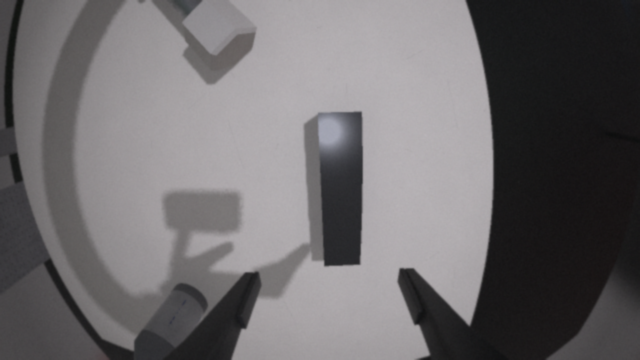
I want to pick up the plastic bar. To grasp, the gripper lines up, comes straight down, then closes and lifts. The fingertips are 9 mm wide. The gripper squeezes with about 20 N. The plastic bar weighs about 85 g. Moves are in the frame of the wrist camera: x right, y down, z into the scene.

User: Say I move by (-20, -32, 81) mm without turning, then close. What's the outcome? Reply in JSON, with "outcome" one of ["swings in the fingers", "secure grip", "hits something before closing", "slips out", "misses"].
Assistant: {"outcome": "hits something before closing"}

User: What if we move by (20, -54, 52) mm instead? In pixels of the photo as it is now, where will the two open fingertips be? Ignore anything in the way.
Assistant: (308, 168) and (404, 166)

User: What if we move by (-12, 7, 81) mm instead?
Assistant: (269, 245) and (350, 244)
